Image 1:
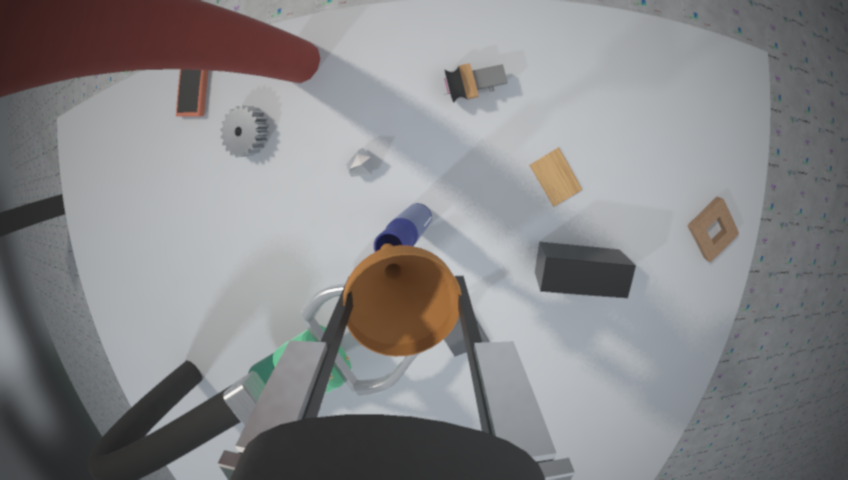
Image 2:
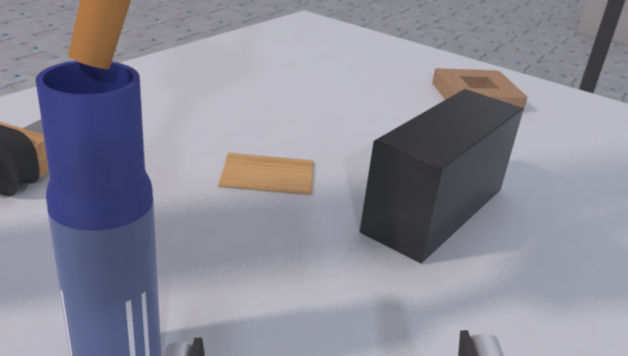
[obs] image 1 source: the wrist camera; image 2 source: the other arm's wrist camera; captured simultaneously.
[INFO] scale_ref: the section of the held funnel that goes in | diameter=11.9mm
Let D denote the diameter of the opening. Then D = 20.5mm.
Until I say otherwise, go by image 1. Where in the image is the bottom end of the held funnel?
[387, 250]
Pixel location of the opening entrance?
[389, 247]
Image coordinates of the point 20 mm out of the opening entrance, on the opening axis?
[380, 256]
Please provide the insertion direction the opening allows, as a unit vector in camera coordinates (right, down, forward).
[0.19, -0.28, 0.94]
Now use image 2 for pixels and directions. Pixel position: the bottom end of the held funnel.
[88, 61]
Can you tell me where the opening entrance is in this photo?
[88, 77]
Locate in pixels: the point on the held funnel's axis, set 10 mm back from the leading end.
[100, 20]
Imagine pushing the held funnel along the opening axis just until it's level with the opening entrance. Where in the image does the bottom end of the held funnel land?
[90, 78]
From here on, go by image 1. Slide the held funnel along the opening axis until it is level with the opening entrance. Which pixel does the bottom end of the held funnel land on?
[389, 248]
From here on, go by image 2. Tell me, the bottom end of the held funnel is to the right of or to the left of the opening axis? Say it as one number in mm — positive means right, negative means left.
0.3
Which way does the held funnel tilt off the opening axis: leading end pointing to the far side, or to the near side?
Near side
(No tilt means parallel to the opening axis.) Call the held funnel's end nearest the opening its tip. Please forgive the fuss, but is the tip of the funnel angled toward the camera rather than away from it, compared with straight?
Yes
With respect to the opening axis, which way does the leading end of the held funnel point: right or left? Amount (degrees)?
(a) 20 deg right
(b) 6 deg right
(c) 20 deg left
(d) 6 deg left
c
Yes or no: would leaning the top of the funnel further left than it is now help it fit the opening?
yes
